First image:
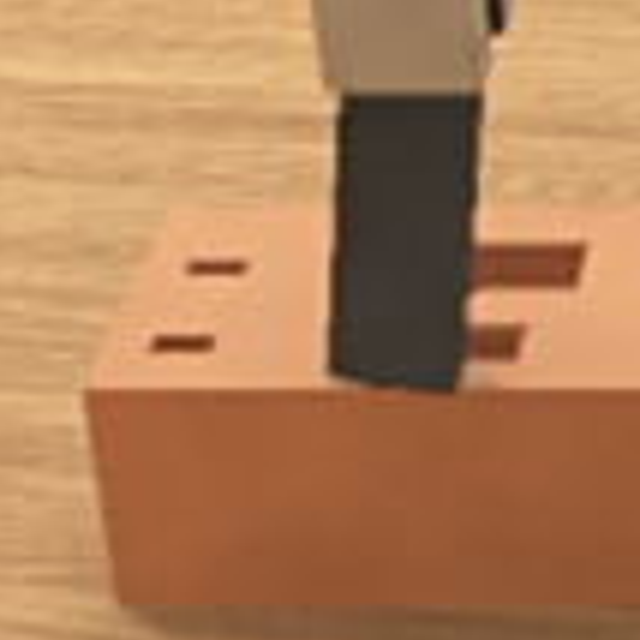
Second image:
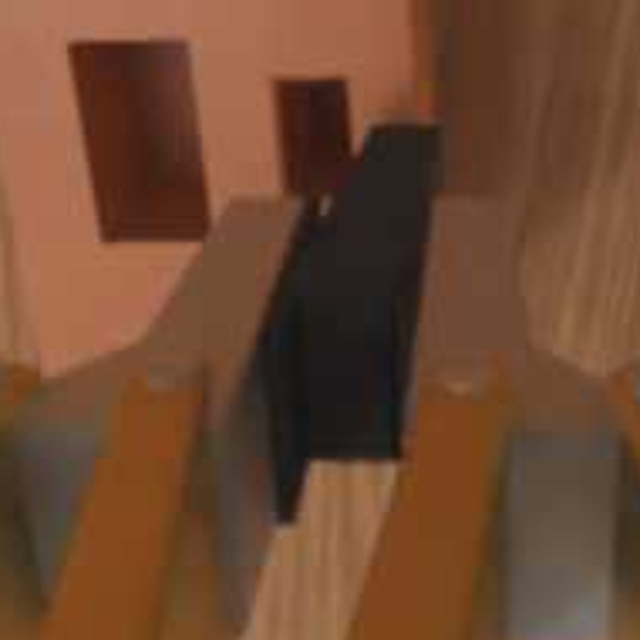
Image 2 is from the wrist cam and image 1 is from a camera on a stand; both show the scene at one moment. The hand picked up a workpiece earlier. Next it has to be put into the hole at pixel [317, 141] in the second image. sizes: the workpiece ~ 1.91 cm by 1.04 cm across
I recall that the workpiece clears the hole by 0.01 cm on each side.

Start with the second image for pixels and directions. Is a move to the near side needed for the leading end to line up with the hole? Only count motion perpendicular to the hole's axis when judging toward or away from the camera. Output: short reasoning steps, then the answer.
The second image: leading end at (408, 184), hole at (317, 141)
The first image: leading end at (396, 375), hole at (455, 342)
Let g be the gap along the axis, d the offset away from the second image's camera, and s the offset to the right in the second image
s ≈ 15.1 mm
In the second image it looks 1.1 mm out along the axis: 0.38 g + 0.92 d - 0.09 s = 1.1
In the first image it looks -4.0 mm out along the axis: 0.9 g + 0.21 d - 0.38 s = -4.0
Solving: g = 1.4 mm, d = 2.1 mm
Answer: Yes
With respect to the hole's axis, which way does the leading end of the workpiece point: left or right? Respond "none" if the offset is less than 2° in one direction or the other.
Right
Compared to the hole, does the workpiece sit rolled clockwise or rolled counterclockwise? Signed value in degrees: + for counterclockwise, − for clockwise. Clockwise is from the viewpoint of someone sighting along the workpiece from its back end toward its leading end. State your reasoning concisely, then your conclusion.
Across its leading end, its midline runs from (382, 184) to (435, 184)
Matched to the hole, that would run from (382, 185) to (435, 184)
So it's rolled about 1° clockwise
Answer: -1
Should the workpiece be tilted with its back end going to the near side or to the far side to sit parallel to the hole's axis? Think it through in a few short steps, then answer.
Leading end at (408, 184)
50 mm back along its center line: (375, 289)
If it were straight, that would be at (379, 348)
The difference has a component of 54.1 px to the near side
At about 7.52 px/mm, that's 54.1 / 7.52 = 7.2 mm
Its back end leans asin(7.2 / 50) = 8° that way, so its leading end points to the far side
Answer: Far side
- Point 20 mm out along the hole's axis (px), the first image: (442, 220)
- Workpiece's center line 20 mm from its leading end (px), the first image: (403, 253)
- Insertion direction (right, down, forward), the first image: [0.01, 0.84, 0.54]
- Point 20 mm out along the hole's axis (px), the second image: (297, 193)
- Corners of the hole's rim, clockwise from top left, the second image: (275, 81), (347, 79), (356, 199), (288, 200)
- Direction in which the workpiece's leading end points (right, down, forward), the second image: [0.03, -0.30, 0.95]
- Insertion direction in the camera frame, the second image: [0.02, -0.45, 0.89]
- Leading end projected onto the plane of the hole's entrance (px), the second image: (409, 180)
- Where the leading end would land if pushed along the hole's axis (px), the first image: (397, 384)
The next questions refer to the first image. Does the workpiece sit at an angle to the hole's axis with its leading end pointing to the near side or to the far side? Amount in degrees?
Far side, 2°
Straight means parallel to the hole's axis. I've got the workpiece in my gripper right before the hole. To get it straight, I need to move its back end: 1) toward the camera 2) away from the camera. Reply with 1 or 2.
2
